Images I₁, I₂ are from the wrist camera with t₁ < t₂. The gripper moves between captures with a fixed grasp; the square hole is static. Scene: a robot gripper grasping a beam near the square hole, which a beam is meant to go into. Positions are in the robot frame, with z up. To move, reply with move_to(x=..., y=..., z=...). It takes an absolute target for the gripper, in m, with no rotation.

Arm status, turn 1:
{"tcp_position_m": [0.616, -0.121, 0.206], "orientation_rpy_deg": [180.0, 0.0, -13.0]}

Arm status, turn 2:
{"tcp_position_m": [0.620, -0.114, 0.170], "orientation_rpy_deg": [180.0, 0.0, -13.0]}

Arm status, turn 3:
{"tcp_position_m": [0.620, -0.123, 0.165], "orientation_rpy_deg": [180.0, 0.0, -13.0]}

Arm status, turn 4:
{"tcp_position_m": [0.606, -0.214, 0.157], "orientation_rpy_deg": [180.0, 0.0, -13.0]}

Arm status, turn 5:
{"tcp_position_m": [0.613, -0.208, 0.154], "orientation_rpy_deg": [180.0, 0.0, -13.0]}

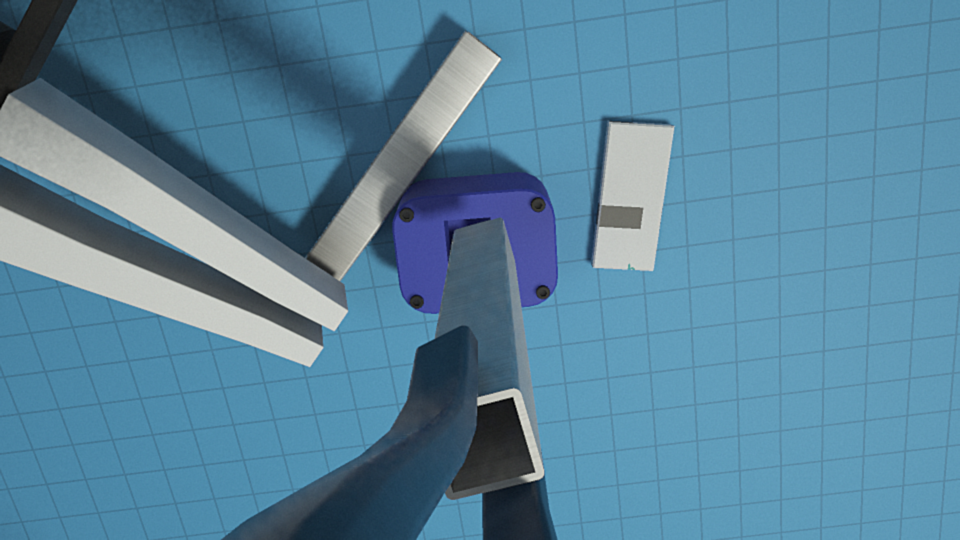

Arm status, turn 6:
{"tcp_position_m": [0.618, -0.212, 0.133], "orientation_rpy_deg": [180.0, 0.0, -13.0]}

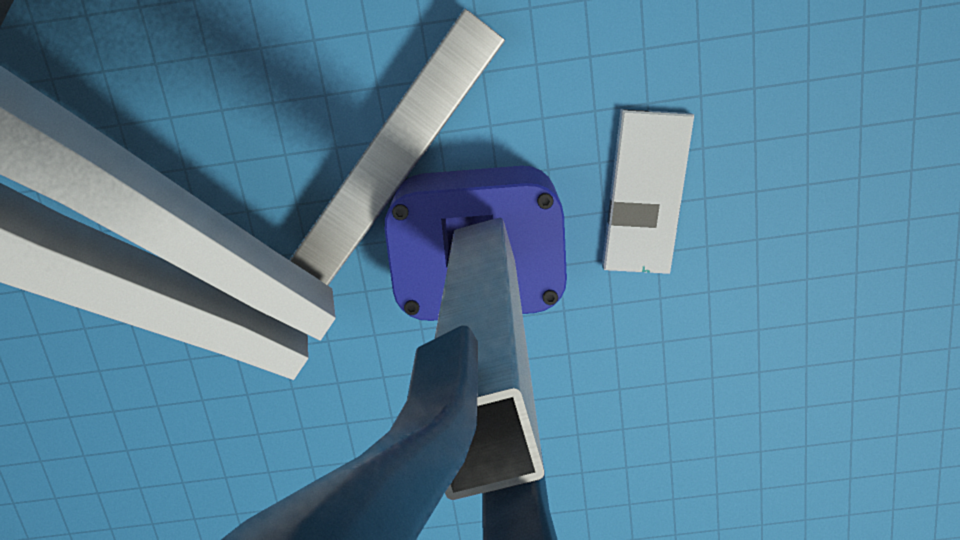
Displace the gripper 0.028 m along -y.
move_to(x=0.618, y=-0.240, z=0.133)
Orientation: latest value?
[180.0, 0.0, -13.0]
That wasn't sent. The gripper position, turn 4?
[0.606, -0.214, 0.157]
